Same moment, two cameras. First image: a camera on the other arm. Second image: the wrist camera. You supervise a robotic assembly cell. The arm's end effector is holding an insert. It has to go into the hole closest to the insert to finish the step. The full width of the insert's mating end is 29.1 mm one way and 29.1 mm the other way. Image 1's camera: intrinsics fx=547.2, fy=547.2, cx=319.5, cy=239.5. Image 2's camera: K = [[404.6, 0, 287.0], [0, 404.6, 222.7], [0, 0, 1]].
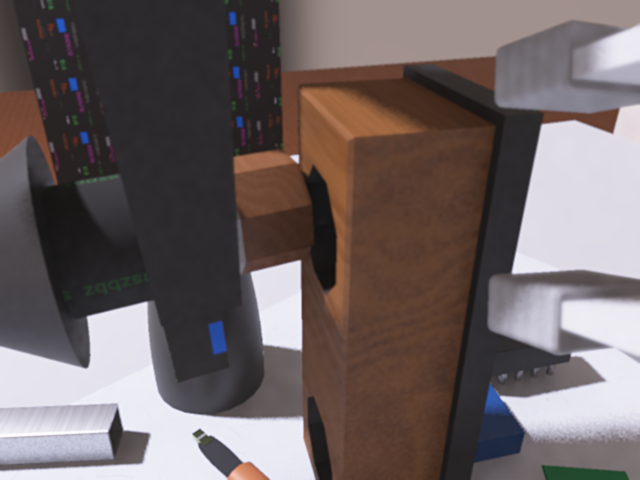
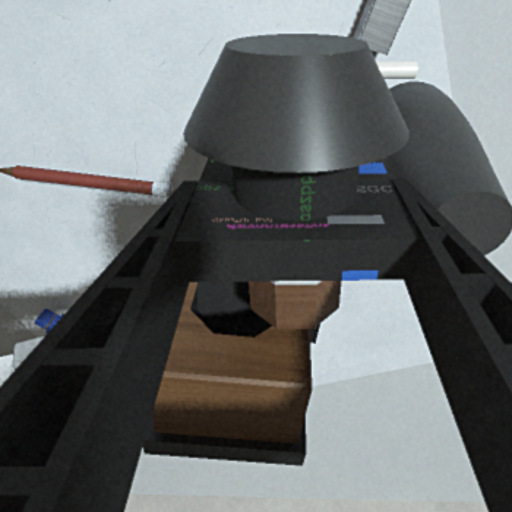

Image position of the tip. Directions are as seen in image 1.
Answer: (295, 204)

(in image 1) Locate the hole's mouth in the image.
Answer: (319, 230)

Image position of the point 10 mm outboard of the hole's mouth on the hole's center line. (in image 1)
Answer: (280, 235)

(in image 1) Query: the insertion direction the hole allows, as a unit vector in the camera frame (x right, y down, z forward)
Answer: [0.97, -0.12, 0.22]

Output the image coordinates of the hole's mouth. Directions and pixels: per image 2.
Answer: (239, 299)

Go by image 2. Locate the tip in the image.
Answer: (294, 298)

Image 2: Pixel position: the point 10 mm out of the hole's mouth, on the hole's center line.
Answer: (241, 278)

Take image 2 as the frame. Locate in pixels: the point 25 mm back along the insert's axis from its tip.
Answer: (295, 238)

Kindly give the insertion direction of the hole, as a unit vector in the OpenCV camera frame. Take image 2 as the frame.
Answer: [-0.13, 0.82, 0.56]

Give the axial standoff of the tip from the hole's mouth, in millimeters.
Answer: 2.2

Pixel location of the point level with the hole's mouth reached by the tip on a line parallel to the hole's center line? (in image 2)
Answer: (293, 303)

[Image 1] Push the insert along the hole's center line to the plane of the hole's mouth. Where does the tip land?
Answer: (302, 203)

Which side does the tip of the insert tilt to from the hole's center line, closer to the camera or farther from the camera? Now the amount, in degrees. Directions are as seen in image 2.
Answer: 2° closer

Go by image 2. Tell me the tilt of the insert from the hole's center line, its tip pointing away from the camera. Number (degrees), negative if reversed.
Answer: -2

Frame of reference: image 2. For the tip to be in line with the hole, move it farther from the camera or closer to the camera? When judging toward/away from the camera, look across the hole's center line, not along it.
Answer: closer

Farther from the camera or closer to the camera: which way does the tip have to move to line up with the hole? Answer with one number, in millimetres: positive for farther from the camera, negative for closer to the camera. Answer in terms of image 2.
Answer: -1.8

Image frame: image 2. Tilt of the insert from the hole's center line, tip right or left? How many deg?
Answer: 8° right

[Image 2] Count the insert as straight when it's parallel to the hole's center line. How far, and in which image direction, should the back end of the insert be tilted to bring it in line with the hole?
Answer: 8° to the right
